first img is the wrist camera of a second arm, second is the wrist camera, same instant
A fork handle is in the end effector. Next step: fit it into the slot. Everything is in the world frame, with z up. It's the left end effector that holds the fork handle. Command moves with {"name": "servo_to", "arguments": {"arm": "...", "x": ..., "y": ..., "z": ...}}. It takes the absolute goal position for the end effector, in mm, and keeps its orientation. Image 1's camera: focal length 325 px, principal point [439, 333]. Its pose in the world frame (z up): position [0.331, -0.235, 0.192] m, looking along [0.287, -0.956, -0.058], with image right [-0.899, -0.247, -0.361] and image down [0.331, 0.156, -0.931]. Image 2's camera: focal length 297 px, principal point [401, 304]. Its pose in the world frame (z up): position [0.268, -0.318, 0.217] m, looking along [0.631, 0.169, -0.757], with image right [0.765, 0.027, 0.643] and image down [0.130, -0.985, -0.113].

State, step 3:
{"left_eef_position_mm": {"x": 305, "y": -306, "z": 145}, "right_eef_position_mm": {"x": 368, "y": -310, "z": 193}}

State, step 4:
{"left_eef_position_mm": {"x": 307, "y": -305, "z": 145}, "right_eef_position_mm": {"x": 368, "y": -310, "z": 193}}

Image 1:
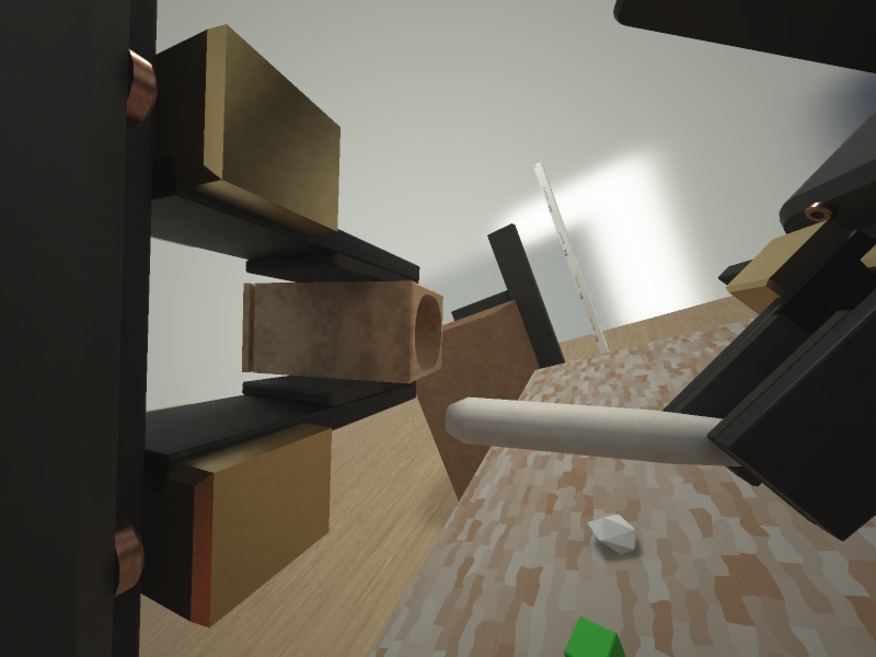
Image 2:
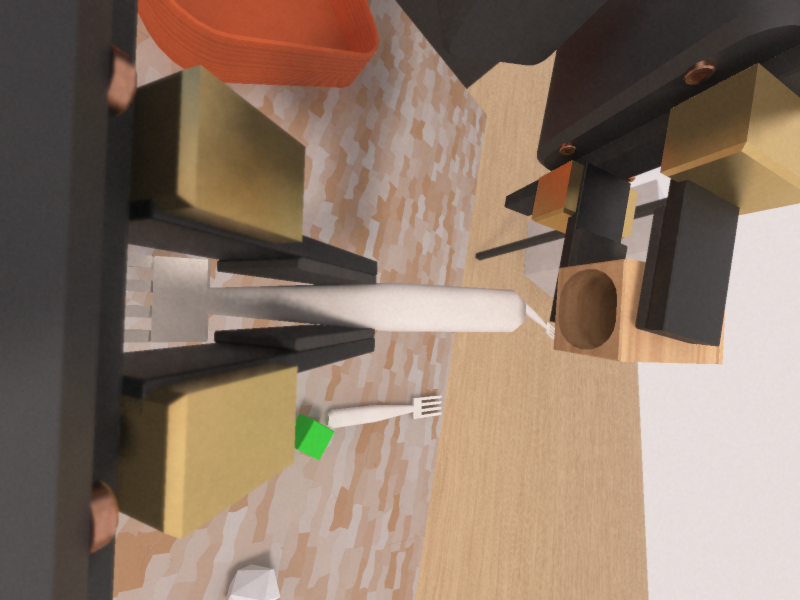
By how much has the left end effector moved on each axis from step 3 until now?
{"x": 2, "y": 1, "z": 0}
